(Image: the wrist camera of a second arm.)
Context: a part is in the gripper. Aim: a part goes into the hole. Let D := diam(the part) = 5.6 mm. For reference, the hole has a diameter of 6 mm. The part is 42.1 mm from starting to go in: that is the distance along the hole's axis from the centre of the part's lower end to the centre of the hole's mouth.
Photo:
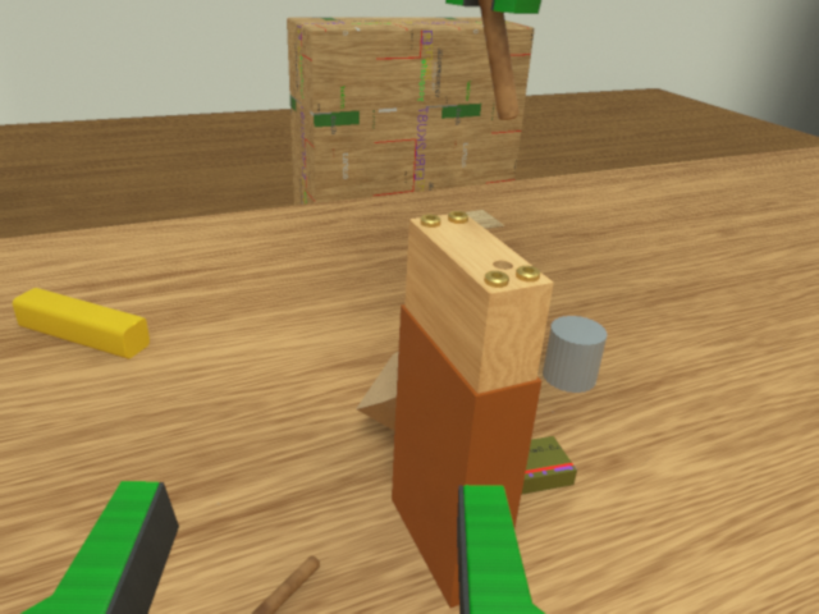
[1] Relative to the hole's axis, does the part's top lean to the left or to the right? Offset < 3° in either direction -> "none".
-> Left
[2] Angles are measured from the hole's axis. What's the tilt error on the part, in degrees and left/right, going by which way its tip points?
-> 16° right
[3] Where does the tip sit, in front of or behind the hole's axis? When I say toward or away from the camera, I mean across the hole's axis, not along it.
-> Behind
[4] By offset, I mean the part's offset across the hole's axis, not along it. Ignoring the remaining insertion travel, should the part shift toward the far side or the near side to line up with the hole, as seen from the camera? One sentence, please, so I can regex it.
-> It should shift toward the near side.
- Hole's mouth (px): (502, 264)
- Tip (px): (508, 117)
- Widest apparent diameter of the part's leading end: 17 px
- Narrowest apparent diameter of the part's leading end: 4 px
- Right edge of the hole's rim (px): (513, 266)
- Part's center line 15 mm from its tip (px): (499, 59)
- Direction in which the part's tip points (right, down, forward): [0.22, 0.86, 0.45]
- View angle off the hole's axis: 64°
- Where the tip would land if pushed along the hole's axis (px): (491, 261)
